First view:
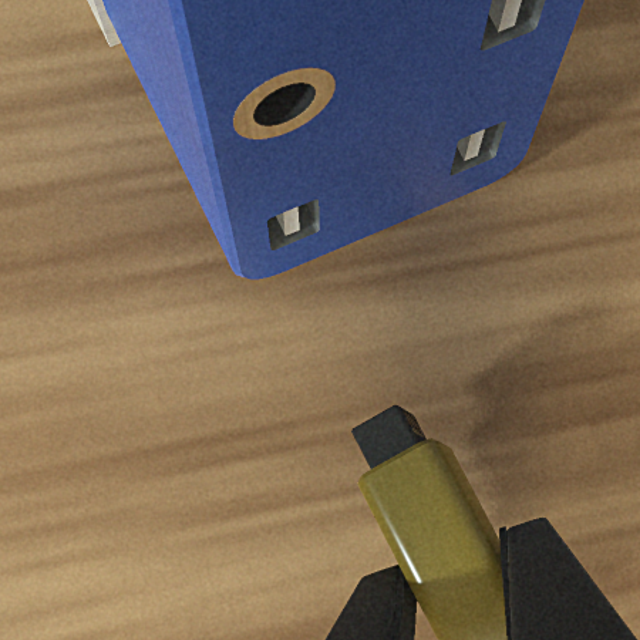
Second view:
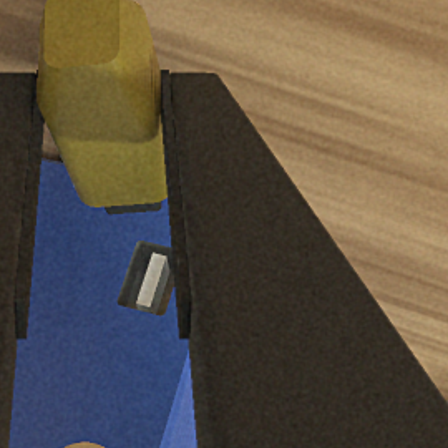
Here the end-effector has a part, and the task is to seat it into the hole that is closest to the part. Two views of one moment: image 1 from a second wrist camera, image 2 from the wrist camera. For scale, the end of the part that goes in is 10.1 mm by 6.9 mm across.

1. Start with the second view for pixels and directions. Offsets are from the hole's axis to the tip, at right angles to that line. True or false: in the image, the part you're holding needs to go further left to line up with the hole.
True
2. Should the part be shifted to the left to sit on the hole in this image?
Yes
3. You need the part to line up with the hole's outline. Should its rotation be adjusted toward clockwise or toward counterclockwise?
It should be adjusted toward clockwise.
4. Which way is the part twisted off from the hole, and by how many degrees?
Counterclockwise, 18°
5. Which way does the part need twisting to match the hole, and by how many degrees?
Clockwise, 18°
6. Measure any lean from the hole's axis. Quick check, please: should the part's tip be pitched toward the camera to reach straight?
Yes
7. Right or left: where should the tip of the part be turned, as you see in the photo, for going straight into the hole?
left
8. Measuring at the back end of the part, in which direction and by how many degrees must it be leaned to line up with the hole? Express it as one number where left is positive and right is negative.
-2°
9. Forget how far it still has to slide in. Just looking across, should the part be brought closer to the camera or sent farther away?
closer
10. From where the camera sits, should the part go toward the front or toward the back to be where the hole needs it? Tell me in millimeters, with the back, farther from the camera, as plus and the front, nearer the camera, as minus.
-0.7 mm
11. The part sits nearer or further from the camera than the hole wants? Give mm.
Further, 0.7 mm.
